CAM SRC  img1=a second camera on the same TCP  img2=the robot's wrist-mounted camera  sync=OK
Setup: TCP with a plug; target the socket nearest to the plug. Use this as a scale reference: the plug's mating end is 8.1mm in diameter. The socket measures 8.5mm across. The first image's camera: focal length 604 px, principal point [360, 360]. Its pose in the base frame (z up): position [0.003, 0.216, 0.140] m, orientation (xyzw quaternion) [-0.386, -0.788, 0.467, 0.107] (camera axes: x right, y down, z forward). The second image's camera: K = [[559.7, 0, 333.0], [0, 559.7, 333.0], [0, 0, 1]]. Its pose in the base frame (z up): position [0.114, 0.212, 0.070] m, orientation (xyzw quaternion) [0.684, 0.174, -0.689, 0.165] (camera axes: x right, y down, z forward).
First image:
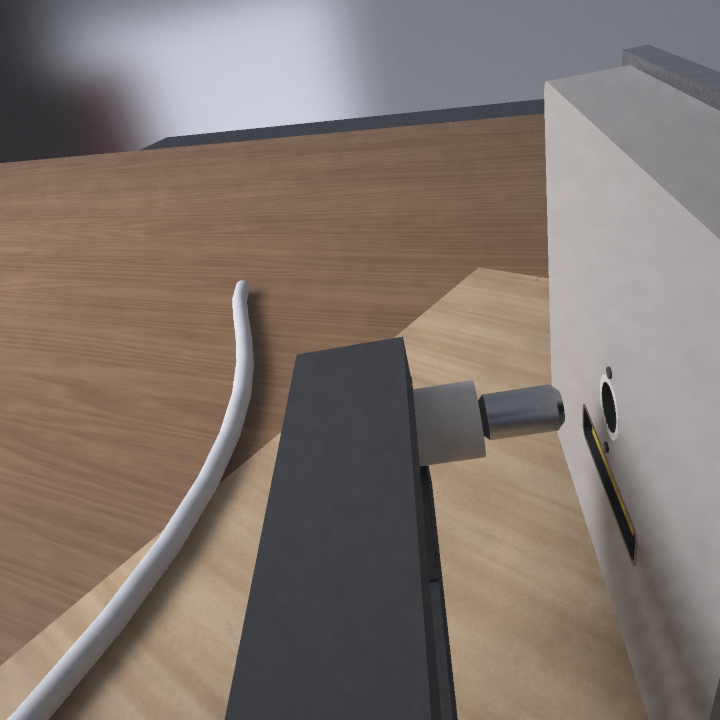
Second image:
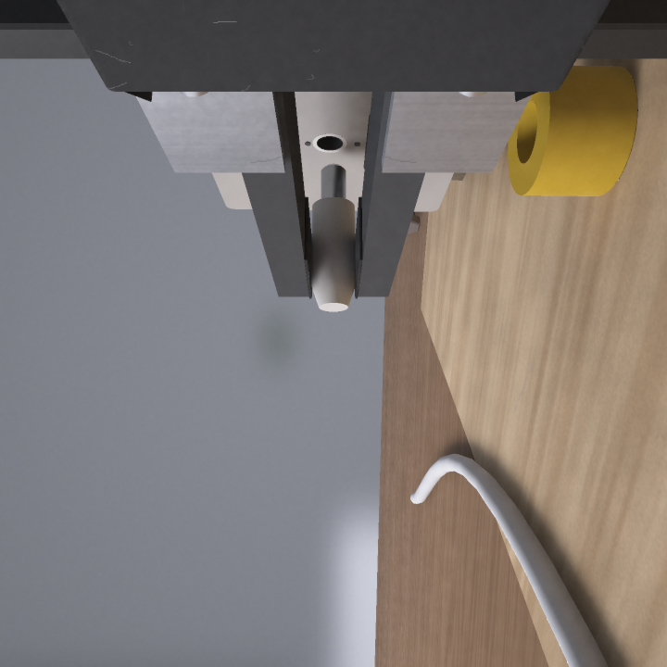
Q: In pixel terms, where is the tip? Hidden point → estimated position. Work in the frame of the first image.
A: [560, 406]
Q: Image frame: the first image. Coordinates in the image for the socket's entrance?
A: [609, 407]
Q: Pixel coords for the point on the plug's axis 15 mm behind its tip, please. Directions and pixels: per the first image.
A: [473, 419]
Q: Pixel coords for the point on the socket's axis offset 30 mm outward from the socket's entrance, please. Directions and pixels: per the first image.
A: [427, 427]
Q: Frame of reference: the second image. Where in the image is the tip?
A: [333, 168]
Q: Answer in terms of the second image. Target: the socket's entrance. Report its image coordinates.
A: [329, 143]
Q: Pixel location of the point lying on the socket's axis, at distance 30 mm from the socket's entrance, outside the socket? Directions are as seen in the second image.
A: [328, 230]
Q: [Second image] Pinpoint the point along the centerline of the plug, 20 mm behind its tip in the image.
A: [333, 224]
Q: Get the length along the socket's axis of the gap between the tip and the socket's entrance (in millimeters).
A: 7.1 mm
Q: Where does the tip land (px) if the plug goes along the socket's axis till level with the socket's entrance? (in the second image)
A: [333, 148]
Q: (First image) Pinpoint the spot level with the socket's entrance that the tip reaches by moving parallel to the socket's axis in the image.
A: [603, 401]
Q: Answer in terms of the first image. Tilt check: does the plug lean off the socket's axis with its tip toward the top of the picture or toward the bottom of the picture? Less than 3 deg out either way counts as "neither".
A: neither
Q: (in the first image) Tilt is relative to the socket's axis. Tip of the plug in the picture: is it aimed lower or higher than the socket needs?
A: higher
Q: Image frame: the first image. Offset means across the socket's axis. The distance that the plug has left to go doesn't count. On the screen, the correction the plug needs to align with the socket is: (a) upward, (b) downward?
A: (b) downward
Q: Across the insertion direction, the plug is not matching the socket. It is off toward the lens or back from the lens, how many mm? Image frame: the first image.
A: Back from the lens, 3.2 mm.
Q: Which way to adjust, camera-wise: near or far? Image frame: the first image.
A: Near.
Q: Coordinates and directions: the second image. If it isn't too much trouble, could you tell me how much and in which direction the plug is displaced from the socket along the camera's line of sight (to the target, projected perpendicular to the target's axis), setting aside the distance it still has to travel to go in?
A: 3.1 mm away from the camera
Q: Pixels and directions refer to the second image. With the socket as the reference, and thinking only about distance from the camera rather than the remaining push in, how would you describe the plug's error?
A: Further from the camera than the target
